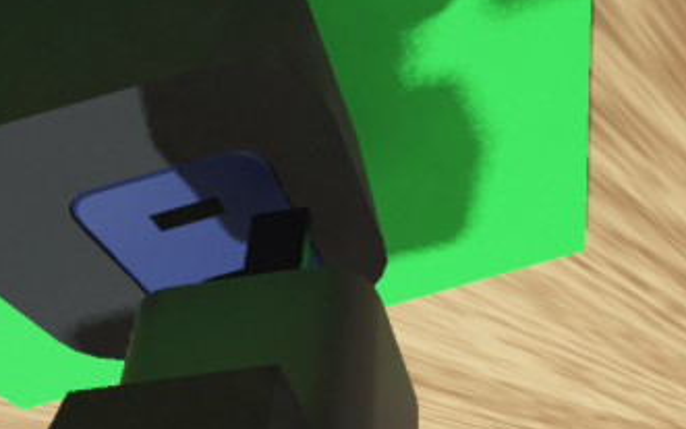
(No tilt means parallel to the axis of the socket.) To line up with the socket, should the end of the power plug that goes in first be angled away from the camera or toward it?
toward
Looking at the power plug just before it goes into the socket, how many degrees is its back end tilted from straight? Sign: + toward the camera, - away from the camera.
+11°
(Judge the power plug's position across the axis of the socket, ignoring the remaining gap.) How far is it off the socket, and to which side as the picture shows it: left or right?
9.7 mm to the right
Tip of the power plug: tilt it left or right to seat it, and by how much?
Left by 13°
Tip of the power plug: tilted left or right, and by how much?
Right by 13°
